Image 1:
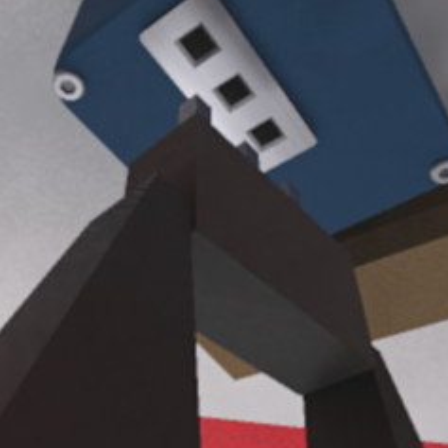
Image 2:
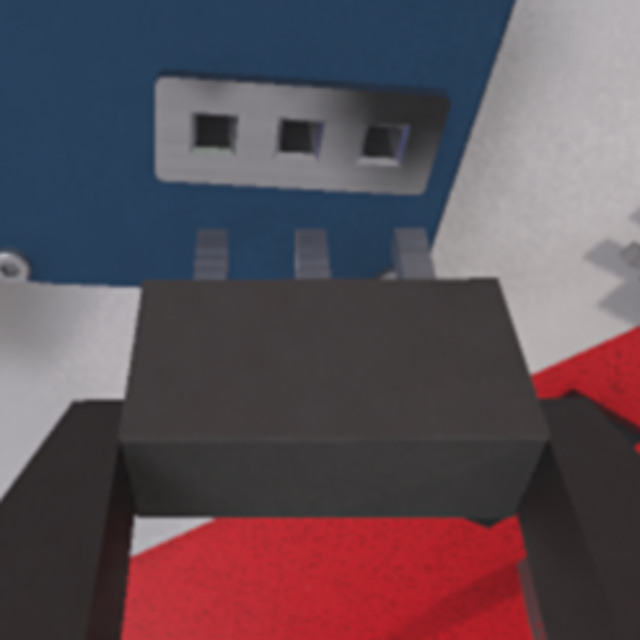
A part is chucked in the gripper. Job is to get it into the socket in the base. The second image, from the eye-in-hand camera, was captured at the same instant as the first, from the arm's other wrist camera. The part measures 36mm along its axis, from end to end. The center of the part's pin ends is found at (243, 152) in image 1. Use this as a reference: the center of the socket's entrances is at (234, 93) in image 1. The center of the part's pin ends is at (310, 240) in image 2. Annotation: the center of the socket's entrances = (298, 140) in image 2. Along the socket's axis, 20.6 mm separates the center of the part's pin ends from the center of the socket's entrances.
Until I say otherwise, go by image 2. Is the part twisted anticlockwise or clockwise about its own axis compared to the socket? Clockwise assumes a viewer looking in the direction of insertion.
anticlockwise
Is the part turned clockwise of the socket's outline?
No.
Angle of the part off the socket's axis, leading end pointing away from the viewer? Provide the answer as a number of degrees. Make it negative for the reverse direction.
1
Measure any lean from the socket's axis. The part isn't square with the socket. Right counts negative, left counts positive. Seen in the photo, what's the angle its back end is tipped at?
2°
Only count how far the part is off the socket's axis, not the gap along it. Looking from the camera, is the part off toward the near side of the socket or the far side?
Far side
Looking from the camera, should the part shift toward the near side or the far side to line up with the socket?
Near side
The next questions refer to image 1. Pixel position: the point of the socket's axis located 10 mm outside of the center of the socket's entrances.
(235, 121)
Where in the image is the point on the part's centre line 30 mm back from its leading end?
(254, 293)
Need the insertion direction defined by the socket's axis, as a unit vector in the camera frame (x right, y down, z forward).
[0.03, -0.70, 0.71]
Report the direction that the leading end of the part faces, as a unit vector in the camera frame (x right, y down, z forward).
[0.01, -0.73, 0.68]
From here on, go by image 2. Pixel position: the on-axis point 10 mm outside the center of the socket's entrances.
(304, 181)
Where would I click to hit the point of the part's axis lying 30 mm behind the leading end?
(325, 433)
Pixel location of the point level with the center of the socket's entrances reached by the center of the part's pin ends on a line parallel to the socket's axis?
(297, 149)
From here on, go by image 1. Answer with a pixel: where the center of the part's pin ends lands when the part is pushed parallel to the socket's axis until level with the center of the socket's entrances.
(240, 89)
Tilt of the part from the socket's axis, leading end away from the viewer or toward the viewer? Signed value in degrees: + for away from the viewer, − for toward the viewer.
-2
